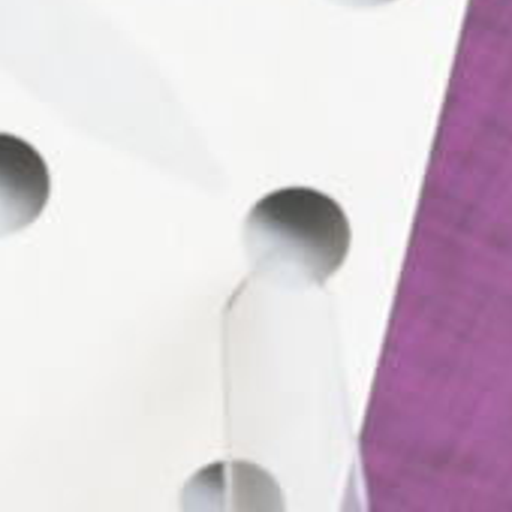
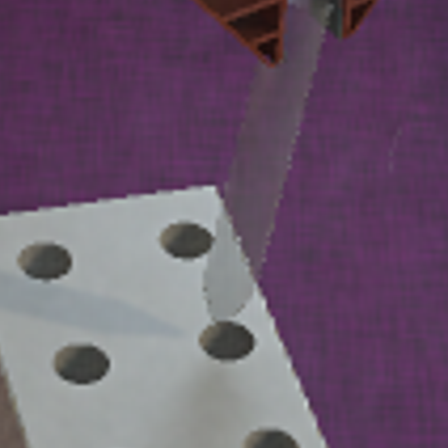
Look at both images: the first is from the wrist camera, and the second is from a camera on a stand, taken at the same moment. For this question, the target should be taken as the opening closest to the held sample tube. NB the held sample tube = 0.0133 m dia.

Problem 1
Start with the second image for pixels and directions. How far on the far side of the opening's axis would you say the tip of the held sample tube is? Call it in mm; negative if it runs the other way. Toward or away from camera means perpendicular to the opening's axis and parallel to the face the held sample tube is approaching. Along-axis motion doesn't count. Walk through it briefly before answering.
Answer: The second image: tip at (219, 323), opening at (227, 341)
The first image: tip at (273, 261), opening at (295, 238)
Let g be the gap along the axis, d the offset away from the second image's camera, and s the offset to the right in the second image
s ≈ -2.4 mm
In the second image it looks 4.3 mm out along the axis: 0.71 g + 0.71 d = 4.3
In the first image it looks 2.7 mm out along the axis: 0.51 g - 0.76 d + 0.4 s = 2.7
Solving: g = 6.5 mm, d = -0.4 mm
Answer: -0.4
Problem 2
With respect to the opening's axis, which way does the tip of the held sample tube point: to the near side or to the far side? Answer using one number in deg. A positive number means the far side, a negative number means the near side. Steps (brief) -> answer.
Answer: If it were straight, the held sample tube would be seen about 45° from end-on
It's seen about 49° from end-on
Its tail end leans 49 - 45 = 4° to the far side, so its tip points to the near side
Answer: -4
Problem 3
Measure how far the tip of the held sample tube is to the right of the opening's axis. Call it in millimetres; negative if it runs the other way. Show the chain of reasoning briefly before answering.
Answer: Tip at (219, 323), opening at (227, 341)
Gap along the axis ≈ 6.5 mm
Pushed straight in, it lands at (217, 341)
Its miss has a component of 9.5 px left
Scale that way ≈ 3.9 px/mm
Offset = 9.5 / 3.9 = 2.4 mm
Answer: -2.4
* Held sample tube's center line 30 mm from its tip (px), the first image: (288, 427)
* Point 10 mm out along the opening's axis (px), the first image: (290, 283)
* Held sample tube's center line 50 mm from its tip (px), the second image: (258, 172)
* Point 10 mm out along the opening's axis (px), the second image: (230, 313)
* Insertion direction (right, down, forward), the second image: [-0.07, 0.69, 0.72]
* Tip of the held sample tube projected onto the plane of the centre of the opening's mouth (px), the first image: (277, 232)
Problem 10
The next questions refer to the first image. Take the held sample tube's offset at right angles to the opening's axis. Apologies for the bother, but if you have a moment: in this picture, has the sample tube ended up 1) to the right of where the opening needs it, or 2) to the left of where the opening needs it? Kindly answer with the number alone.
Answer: 2
